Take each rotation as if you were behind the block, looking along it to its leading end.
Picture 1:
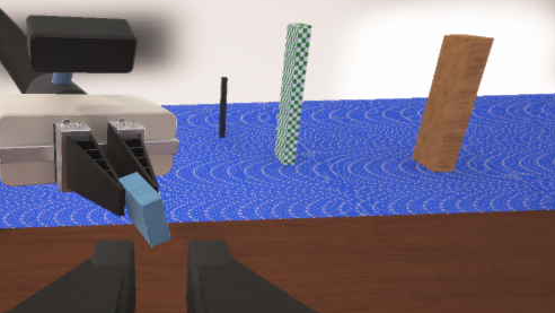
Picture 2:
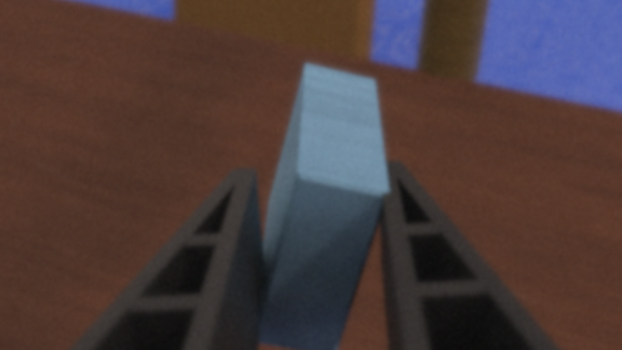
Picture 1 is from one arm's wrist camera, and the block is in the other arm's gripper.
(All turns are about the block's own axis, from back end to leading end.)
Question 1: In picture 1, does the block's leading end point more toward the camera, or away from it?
toward
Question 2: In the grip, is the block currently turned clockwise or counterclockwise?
clockwise
